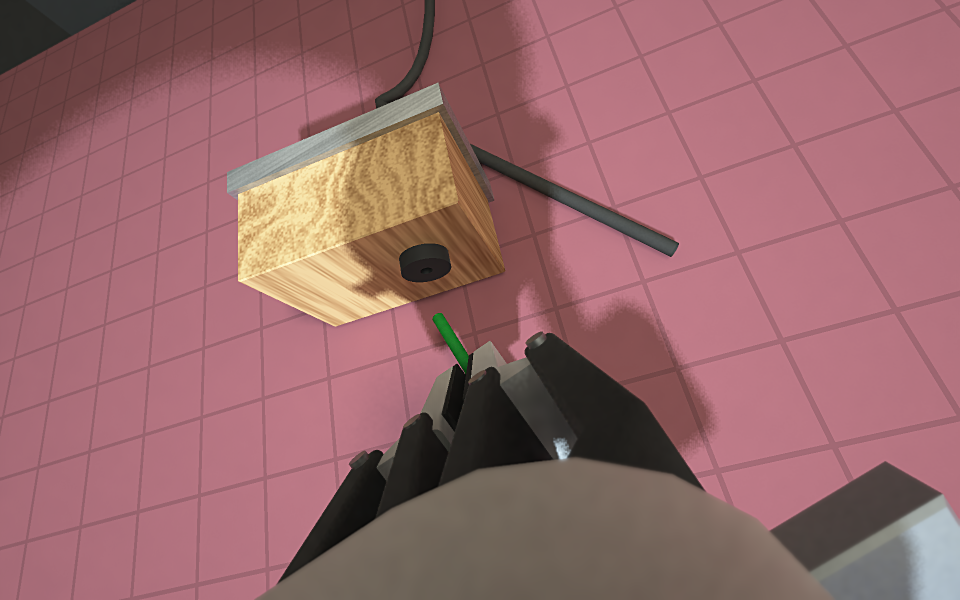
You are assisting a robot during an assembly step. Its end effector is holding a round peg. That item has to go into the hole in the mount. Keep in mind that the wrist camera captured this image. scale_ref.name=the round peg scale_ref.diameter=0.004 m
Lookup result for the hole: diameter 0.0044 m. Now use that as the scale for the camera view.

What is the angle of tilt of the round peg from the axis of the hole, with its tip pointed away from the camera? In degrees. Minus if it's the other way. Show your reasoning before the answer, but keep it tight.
Tip at (436, 315)
10 mm back along its center line: (451, 339)
If it were straight, that would be at (441, 343)
The difference has a component of 1.1 px nearer to the camera
At about 0.97 px/mm, that's 1.1 / 0.97 = 1.1 mm
Its back end leans asin(1.1 / 10) = 6° that way, so its tip points further from the camera
=> 6

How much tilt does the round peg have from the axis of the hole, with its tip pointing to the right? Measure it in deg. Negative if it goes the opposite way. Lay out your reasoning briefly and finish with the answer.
Tip at (436, 315)
10 mm back along its center line: (451, 339)
If it were straight, that would be at (441, 343)
The difference has a component of 10.0 px to the right
At about 3.07 px/mm, that's 10.0 / 3.07 = 3.3 mm
Its back end leans asin(3.3 / 10) = 19° that way, so its tip points to the left
=> -19
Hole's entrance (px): (426, 270)
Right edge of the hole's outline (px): (432, 269)
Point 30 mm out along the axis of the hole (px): (441, 353)
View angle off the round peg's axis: 63°
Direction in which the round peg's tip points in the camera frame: [-0.50, -0.74, 0.45]
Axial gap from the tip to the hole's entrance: 15.6 mm
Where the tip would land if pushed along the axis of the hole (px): (429, 274)
